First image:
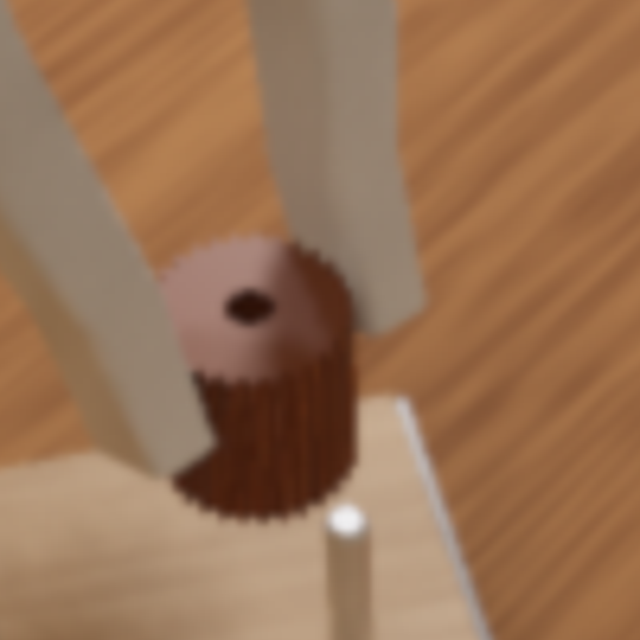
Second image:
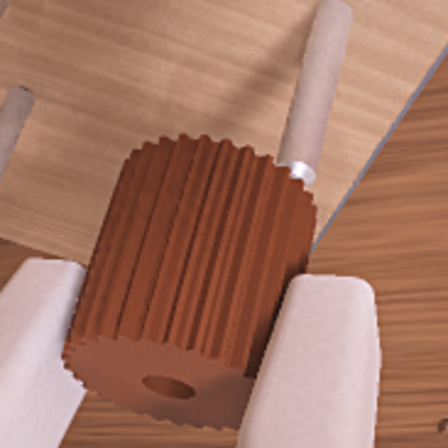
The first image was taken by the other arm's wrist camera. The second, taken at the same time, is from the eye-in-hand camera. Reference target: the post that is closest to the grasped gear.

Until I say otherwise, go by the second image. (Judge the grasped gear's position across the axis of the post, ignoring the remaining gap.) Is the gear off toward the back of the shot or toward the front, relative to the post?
Toward the front
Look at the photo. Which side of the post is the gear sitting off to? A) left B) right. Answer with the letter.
A
